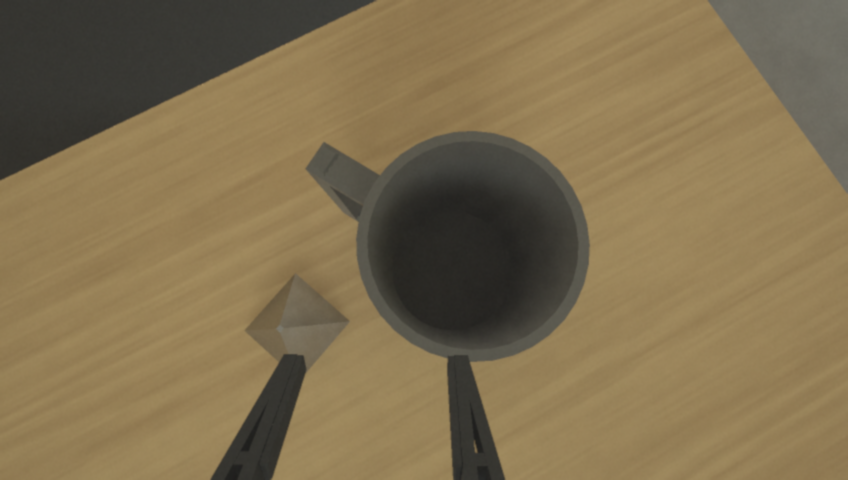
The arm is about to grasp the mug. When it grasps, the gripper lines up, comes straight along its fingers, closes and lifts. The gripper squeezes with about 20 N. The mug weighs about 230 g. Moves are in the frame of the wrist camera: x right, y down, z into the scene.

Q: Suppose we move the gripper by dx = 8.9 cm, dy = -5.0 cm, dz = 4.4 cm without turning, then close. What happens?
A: A finger hits the mug on the way in.

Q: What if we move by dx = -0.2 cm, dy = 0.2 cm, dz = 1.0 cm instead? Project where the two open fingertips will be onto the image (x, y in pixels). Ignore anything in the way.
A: (307, 357) and (437, 357)

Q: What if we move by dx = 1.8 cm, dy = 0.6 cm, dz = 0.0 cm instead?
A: (374, 382) and (515, 383)

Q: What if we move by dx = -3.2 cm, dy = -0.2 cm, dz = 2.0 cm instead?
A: (221, 336) and (341, 337)

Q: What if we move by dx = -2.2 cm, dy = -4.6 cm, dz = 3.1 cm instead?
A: (266, 200) and (377, 201)

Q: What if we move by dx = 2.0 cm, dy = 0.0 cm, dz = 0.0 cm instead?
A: (380, 361) and (522, 362)

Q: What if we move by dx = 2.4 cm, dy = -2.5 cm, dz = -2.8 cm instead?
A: (383, 278) and (572, 279)

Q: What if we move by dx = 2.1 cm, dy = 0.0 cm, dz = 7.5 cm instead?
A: (399, 312) and (484, 312)

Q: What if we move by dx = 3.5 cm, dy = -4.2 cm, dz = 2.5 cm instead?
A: (432, 212) and (548, 212)
